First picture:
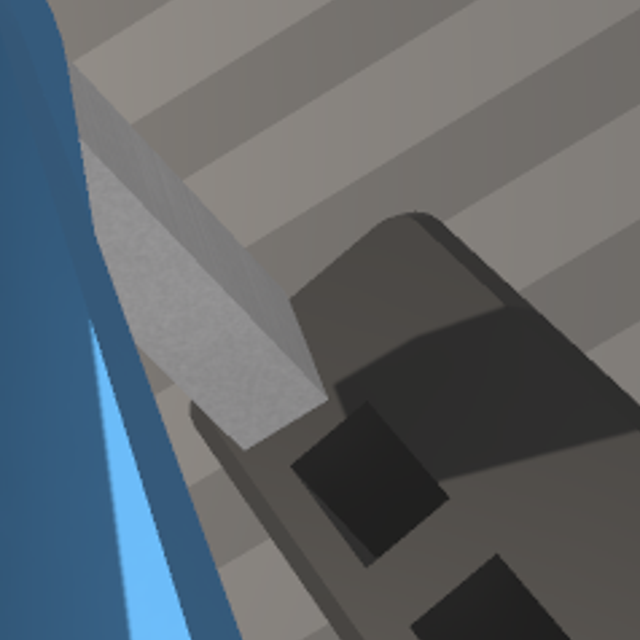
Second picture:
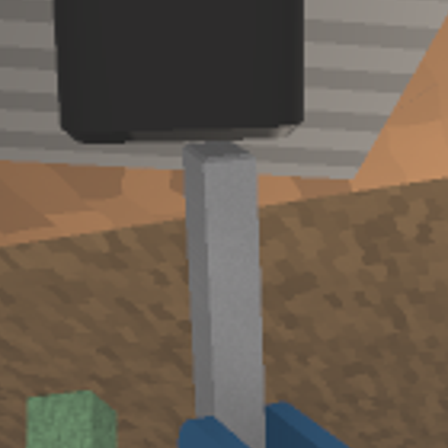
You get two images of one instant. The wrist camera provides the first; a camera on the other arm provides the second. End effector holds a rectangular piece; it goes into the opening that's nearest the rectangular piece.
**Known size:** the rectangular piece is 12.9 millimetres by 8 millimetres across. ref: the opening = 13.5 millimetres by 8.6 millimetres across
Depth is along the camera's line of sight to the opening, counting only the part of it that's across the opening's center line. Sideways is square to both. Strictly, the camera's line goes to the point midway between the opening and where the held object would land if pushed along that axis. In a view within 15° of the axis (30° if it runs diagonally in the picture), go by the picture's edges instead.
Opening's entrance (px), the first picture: (366,481)
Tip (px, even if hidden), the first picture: (270,374)
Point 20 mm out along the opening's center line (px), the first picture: (238,339)
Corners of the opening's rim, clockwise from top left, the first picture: (289,465), (367,400), (450,498), (366,568)
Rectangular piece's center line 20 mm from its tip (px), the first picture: (132,231)
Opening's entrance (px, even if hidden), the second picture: (216,93)
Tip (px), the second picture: (218,148)
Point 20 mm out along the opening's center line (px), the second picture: (219,227)
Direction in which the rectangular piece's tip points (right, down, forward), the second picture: [-0.05, -0.94, -0.32]
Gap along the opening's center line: 9 mm
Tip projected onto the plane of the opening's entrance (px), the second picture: (217,85)
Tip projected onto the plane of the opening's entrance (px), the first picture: (327,436)
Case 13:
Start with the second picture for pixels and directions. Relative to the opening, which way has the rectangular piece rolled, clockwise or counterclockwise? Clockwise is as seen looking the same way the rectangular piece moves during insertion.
Clockwise
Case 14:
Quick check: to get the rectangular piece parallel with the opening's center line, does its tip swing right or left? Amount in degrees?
Right, 1°
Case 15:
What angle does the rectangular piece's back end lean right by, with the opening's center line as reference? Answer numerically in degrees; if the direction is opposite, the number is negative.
1
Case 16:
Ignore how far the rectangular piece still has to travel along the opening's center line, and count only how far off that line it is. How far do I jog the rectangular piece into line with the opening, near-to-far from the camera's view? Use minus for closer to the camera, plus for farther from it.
-7 mm
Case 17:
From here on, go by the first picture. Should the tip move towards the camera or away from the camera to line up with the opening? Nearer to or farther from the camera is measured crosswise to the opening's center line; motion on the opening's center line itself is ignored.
Towards
